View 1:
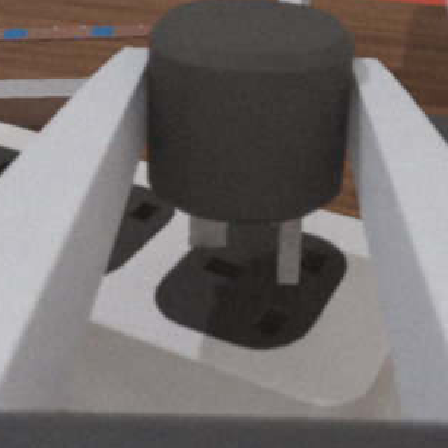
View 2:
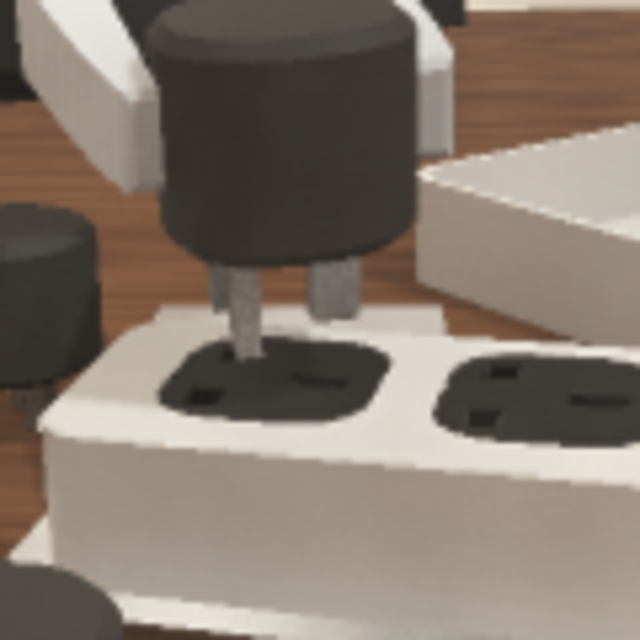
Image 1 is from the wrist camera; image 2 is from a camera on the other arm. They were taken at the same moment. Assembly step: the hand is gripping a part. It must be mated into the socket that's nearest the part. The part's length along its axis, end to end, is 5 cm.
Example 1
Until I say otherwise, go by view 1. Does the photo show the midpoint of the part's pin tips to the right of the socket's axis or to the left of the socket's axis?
left

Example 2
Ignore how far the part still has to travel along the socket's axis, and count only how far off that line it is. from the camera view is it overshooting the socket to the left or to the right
to the left

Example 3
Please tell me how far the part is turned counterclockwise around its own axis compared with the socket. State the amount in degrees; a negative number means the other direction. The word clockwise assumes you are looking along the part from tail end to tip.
26

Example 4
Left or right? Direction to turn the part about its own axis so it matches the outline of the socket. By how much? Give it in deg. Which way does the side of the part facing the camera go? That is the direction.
26° left

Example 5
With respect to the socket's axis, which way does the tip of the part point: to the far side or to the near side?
near side

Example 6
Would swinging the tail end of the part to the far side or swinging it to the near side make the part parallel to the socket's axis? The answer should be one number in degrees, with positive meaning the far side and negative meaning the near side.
-3

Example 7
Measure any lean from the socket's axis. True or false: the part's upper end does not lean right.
false

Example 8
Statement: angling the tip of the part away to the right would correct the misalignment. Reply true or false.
true

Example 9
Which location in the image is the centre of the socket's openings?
(254, 276)

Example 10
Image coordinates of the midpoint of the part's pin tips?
(242, 244)

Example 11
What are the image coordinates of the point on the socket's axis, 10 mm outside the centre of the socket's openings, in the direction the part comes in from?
(254, 238)

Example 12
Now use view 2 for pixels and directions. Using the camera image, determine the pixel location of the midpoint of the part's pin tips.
(290, 323)

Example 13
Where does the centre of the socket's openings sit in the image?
(276, 377)

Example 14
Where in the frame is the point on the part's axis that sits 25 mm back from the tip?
(285, 175)

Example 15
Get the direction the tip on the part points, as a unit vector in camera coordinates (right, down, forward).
[0.07, 0.86, 0.51]

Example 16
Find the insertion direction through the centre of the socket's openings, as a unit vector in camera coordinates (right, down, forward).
[0.04, 0.88, 0.47]

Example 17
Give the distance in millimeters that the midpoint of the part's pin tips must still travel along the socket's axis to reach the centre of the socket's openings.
9.0 mm

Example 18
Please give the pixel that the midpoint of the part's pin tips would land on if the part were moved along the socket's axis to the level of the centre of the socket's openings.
(290, 374)

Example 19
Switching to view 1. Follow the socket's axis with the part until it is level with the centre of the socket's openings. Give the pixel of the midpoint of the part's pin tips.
(242, 279)
